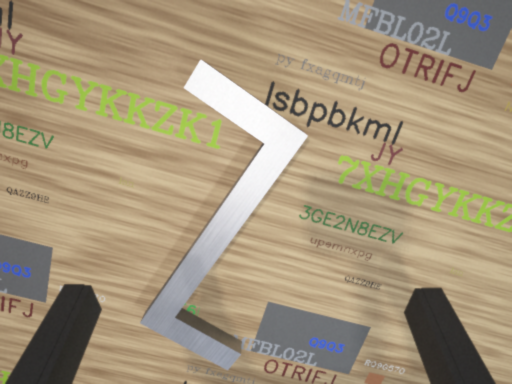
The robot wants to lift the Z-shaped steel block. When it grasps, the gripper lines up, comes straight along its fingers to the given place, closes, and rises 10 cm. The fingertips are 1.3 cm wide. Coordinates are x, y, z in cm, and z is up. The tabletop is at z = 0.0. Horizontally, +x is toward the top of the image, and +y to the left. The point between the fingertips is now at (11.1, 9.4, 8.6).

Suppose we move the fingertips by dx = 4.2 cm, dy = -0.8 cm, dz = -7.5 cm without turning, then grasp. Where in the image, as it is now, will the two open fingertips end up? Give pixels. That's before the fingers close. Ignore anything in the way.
(169, 130) and (370, 132)

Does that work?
No.

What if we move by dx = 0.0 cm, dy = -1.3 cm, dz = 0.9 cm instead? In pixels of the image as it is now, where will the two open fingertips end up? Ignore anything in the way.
(128, 314) and (464, 317)

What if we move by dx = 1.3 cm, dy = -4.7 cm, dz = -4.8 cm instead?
(249, 205) and (473, 208)
